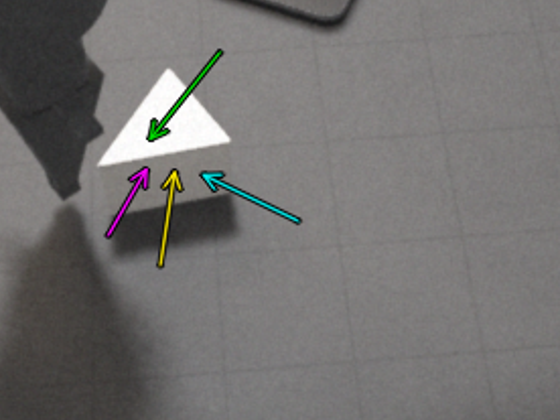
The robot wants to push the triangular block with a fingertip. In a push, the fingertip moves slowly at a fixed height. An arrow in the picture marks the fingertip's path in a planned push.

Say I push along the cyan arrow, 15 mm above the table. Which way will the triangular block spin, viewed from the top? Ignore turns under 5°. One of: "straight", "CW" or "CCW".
CCW
